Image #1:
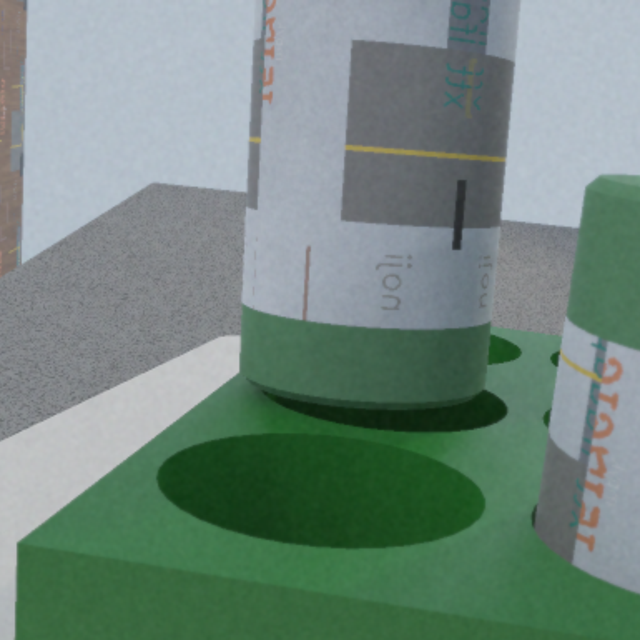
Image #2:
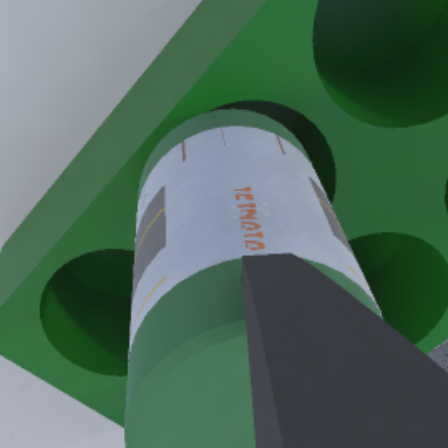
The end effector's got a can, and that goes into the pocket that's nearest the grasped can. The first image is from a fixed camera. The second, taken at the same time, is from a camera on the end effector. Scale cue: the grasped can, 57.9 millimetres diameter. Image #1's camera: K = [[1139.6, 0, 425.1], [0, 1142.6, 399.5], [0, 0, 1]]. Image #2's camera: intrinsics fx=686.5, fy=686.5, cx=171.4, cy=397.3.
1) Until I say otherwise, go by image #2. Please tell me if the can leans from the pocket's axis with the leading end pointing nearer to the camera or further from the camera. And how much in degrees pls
further, 3 degrees
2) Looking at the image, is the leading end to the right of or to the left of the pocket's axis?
left
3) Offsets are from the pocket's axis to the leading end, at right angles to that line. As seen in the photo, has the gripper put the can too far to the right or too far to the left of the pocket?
It has put it too far to the left.
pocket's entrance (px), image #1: (384, 394)
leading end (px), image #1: (362, 382)
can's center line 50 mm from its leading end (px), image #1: (377, 166)
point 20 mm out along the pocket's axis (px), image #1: (393, 312)
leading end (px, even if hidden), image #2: (225, 198)
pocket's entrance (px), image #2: (245, 192)
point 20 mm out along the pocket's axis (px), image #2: (252, 221)
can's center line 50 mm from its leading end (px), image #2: (239, 272)
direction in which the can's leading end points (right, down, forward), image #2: [-0.01, -0.63, 0.77]
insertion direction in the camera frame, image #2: [-0.02, -0.68, 0.73]
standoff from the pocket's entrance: 3.4 mm
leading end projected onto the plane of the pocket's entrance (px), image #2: (225, 193)
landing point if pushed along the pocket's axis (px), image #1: (361, 396)
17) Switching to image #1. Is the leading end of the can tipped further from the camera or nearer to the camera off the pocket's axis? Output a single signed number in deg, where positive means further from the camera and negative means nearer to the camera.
-3
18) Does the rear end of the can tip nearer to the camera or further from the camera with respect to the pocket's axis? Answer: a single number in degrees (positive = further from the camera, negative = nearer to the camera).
3
